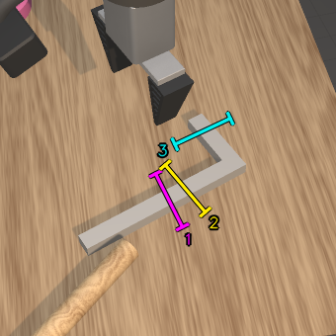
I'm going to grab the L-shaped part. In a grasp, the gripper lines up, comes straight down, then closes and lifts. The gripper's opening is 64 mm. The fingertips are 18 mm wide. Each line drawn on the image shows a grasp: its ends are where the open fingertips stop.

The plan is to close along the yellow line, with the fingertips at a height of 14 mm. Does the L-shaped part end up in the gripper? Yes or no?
No
